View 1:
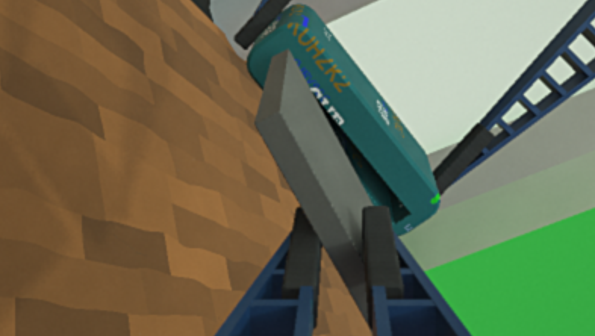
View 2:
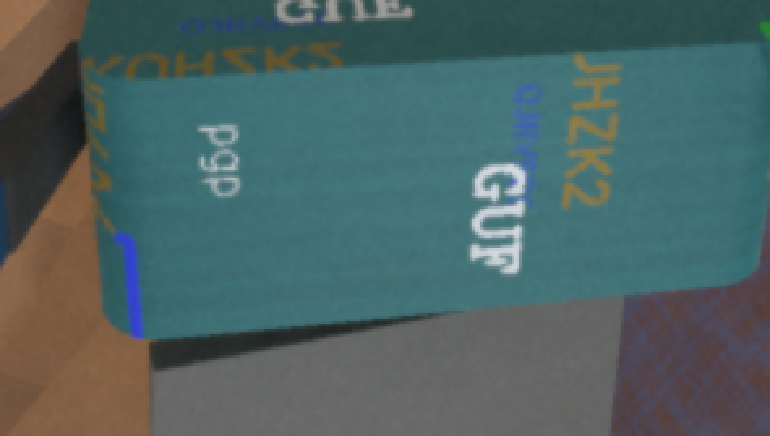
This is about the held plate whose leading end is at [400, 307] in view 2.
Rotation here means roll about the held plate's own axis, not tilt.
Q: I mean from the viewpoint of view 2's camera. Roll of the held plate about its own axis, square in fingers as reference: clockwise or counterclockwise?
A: clockwise
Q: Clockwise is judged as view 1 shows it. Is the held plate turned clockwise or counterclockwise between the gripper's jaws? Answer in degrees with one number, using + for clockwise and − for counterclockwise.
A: -27
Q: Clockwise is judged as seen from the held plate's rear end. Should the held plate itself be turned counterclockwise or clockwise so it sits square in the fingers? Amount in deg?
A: clockwise, 27°
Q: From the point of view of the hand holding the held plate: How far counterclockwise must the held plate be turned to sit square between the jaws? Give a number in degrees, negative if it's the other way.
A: -27
